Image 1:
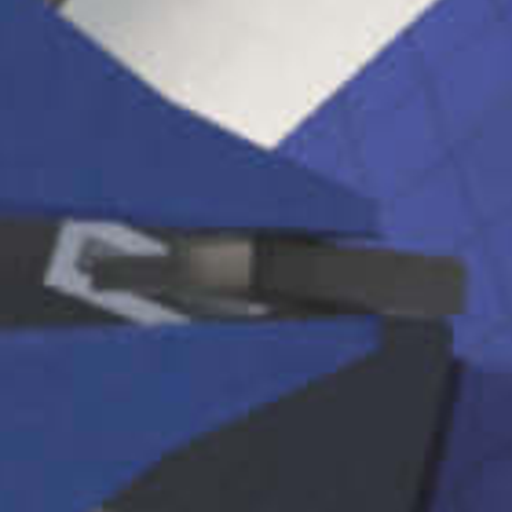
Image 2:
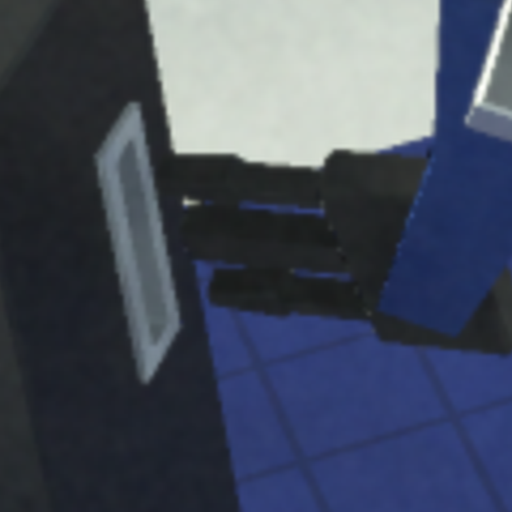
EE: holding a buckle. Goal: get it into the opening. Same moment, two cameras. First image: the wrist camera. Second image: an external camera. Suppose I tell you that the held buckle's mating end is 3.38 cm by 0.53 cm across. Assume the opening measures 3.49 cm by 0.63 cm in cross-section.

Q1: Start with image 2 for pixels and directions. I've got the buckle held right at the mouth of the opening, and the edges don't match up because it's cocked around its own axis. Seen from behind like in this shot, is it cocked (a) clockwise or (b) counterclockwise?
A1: b
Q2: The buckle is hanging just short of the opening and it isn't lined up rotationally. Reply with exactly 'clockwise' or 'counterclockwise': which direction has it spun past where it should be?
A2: counterclockwise
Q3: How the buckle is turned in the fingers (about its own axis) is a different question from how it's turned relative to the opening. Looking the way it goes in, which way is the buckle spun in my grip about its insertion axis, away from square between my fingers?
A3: Clockwise
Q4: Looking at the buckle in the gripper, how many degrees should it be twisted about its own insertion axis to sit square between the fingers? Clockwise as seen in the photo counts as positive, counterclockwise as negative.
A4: -4°
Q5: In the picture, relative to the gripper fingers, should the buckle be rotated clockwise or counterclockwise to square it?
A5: It should be rotated counterclockwise.
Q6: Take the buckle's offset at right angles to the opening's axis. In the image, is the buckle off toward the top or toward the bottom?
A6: Top
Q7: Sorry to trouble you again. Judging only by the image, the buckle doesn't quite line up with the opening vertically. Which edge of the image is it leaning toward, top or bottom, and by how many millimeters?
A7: Top, 3 mm
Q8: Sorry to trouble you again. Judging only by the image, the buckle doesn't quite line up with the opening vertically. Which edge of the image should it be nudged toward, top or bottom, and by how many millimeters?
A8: Bottom, 3 mm
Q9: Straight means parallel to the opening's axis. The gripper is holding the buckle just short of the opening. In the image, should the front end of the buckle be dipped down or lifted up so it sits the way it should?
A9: up
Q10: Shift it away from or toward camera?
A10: Away
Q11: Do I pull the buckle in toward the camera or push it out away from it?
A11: Push it out away from the camera, 3 mm.
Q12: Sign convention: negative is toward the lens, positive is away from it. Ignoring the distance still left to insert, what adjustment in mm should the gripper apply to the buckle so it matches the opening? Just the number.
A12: 3
